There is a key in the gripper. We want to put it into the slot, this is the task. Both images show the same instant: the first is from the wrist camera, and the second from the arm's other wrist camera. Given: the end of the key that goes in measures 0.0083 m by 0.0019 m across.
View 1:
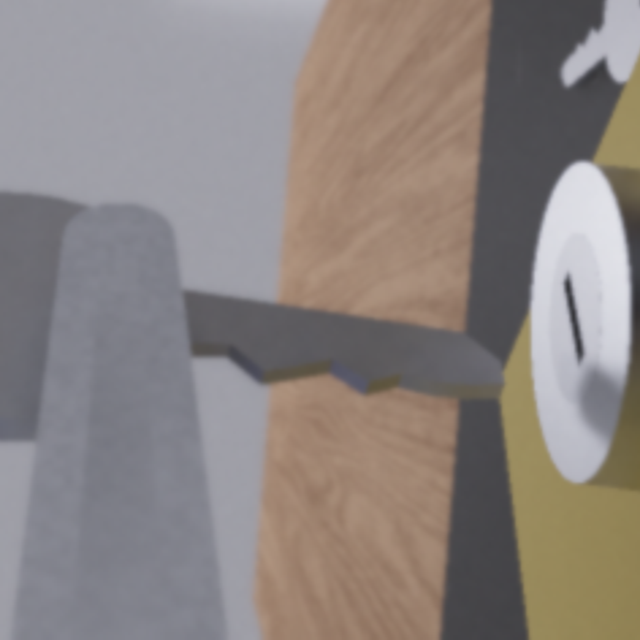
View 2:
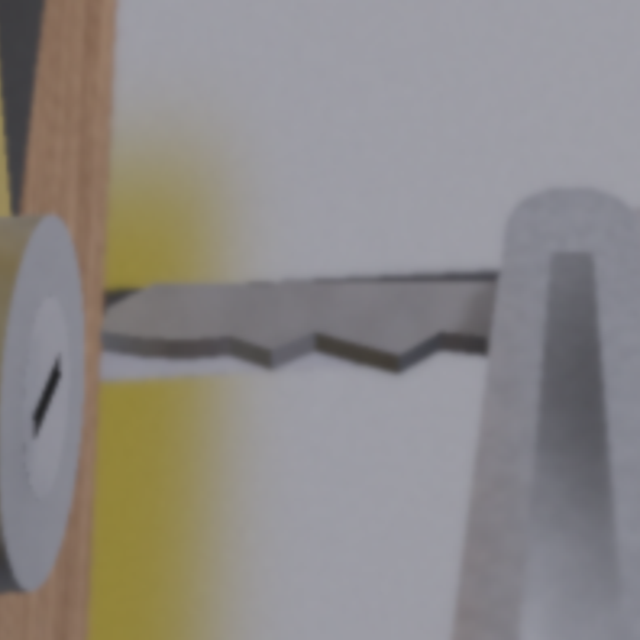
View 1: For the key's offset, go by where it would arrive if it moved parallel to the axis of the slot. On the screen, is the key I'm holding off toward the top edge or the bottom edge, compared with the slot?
bottom

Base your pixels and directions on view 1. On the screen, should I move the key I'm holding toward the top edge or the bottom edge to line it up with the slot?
top

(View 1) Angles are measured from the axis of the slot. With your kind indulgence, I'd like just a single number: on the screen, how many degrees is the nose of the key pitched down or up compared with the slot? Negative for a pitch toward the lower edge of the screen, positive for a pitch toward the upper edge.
-1.6°

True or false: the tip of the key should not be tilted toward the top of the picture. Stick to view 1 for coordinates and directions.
False

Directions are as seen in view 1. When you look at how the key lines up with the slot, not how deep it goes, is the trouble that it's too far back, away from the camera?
Yes

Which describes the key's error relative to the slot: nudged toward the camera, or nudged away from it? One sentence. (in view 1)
It's nudged away from the camera.

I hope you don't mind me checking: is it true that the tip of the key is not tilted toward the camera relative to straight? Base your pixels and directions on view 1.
Yes
